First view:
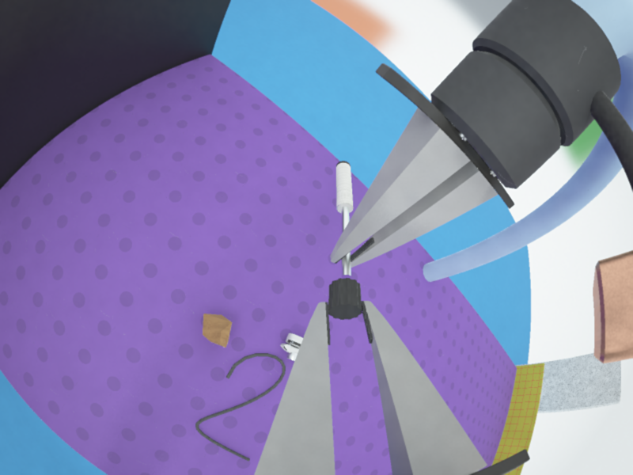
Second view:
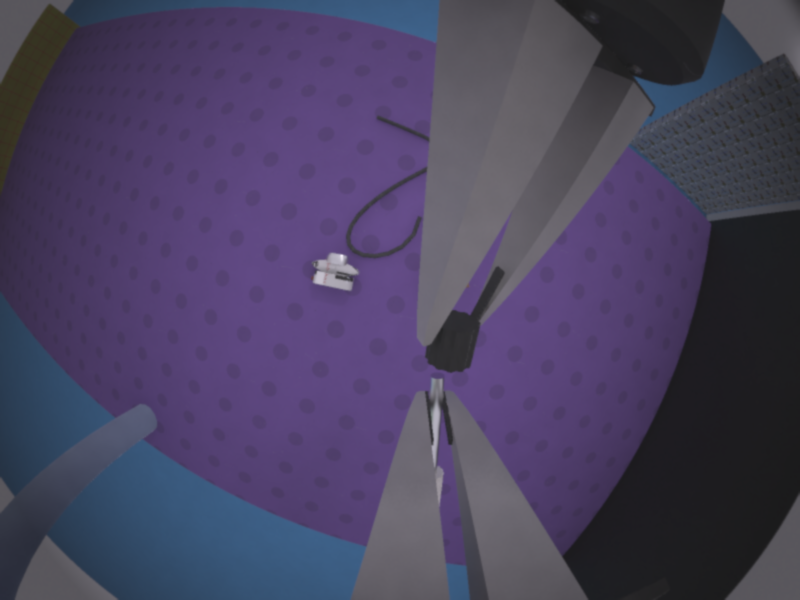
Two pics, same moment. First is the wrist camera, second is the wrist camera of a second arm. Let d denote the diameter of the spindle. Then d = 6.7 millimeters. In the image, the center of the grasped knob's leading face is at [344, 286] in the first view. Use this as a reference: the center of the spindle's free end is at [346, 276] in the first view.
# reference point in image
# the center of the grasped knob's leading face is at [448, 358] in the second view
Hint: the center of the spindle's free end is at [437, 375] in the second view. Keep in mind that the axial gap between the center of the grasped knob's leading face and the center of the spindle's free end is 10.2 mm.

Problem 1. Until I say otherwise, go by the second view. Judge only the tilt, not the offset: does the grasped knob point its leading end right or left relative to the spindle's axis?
Left

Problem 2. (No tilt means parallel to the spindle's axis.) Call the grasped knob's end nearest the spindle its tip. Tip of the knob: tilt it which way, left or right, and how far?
7° to the right

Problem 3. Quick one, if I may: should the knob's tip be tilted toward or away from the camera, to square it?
Toward

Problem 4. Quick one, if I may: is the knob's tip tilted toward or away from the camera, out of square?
Away

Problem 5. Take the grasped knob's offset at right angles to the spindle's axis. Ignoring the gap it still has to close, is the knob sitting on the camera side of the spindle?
Yes

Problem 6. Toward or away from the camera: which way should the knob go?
Away from the camera
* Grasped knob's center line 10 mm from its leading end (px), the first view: [345, 299]
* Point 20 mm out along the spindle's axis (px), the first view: [346, 303]
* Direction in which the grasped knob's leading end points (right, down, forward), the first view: [0.05, -0.70, 0.71]
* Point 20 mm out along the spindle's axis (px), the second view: [439, 336]
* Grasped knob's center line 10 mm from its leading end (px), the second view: [452, 339]
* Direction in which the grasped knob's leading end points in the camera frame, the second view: [-0.09, 0.92, 0.39]
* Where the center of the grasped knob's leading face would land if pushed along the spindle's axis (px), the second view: [447, 378]
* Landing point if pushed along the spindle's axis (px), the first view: [344, 273]
